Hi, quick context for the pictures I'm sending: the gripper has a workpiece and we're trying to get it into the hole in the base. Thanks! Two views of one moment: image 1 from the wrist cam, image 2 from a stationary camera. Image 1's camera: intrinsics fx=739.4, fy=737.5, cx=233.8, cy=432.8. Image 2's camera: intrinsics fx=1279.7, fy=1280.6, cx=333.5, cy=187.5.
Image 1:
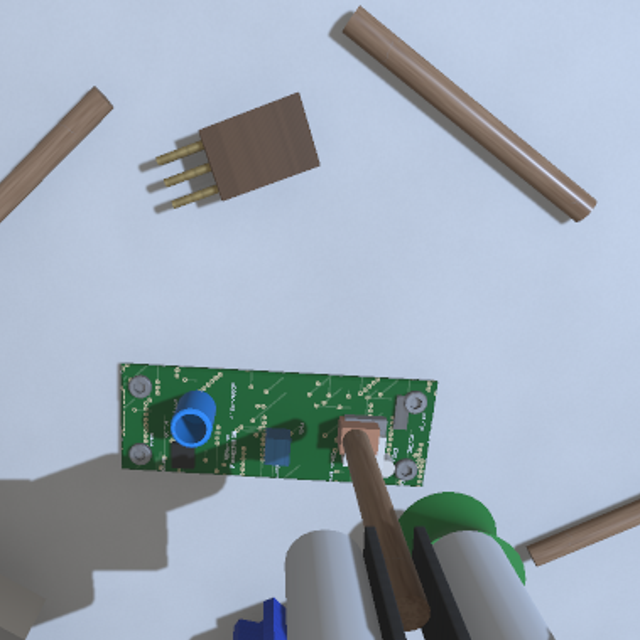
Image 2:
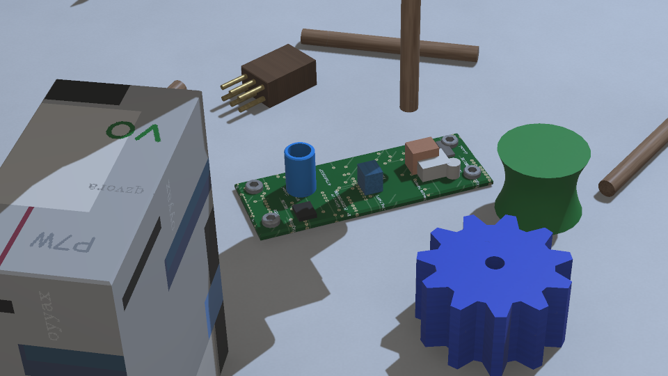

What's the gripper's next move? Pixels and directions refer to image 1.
Move the workpiece 40 mm to the left and 1 mm nearer to the camera. Then guide it straight in.
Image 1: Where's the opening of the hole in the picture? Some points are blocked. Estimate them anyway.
(190, 428)
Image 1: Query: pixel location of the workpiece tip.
(355, 441)
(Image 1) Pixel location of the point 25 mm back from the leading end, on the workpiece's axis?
(369, 485)
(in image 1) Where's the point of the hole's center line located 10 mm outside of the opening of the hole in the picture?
(186, 443)
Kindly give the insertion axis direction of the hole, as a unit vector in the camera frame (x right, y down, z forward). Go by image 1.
[0.05, -0.35, 0.94]
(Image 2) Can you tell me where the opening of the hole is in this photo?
(299, 150)
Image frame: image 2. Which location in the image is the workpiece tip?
(408, 107)
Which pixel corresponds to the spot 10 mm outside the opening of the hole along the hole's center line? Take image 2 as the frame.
(298, 125)
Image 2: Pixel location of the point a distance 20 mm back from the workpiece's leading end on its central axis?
(409, 56)
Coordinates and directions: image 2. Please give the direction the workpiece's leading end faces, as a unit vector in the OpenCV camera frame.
[0.02, 0.79, 0.61]
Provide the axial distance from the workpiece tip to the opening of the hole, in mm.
6
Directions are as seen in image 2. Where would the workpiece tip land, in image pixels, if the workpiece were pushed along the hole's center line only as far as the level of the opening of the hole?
(408, 122)
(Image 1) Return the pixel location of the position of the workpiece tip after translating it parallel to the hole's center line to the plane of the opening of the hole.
(352, 432)
